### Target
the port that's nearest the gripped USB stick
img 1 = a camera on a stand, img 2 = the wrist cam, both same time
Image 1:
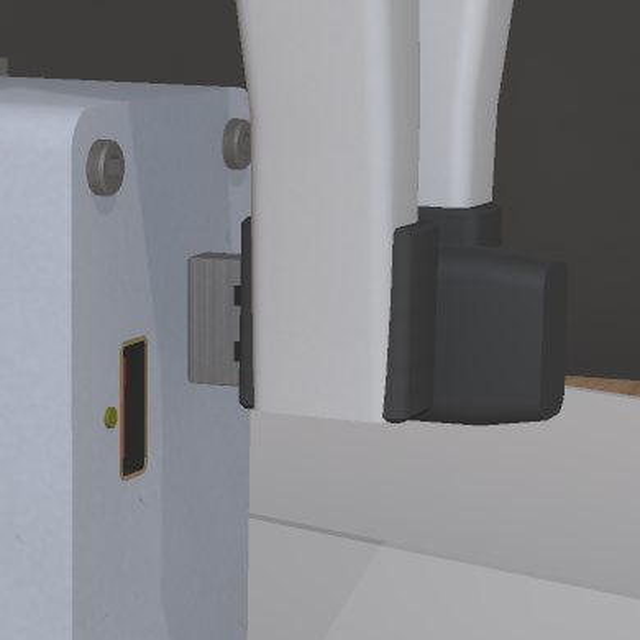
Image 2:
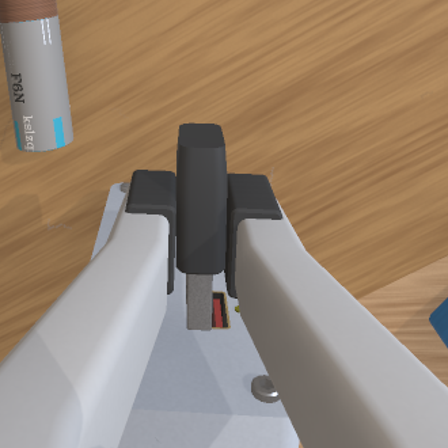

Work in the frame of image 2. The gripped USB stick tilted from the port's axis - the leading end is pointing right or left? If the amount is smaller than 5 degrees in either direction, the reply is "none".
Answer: none

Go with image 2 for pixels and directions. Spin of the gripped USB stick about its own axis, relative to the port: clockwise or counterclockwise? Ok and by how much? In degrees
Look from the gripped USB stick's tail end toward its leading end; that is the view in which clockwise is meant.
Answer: 0 degrees

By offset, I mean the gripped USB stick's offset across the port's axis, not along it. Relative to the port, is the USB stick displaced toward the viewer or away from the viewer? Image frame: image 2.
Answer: Toward the viewer

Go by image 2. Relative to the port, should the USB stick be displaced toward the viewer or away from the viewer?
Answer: Away from the viewer

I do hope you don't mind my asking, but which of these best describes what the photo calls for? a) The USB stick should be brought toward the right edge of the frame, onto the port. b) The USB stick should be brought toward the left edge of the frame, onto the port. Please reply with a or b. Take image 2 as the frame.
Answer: a

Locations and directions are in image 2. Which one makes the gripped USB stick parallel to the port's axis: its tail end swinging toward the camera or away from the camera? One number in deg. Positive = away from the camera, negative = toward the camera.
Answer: +1

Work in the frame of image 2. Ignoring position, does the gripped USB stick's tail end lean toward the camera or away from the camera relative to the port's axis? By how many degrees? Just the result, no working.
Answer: Toward, 1 degree
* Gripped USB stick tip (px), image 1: (196, 317)
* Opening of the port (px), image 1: (133, 408)
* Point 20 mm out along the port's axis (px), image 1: (328, 426)
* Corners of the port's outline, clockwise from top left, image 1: (122, 347), (145, 339), (144, 468), (122, 477)
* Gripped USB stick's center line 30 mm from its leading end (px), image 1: (498, 337)
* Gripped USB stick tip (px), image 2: (198, 311)
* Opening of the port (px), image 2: (213, 308)
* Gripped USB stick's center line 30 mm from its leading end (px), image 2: (200, 162)
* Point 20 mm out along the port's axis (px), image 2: (217, 218)
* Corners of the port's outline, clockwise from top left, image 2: (200, 291), (223, 292), (228, 328), (202, 326)
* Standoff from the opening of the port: 5 mm
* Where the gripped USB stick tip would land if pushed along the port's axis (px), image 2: (197, 334)
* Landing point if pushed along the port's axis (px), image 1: (150, 313)

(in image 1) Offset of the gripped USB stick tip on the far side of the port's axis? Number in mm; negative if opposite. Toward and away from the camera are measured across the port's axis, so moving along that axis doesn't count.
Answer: +2

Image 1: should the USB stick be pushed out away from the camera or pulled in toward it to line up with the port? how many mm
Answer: pulled in toward the camera, 2 mm

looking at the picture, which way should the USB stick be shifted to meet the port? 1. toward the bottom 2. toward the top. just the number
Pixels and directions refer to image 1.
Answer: 1

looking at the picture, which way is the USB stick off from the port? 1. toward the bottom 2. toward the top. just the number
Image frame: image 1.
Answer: 2
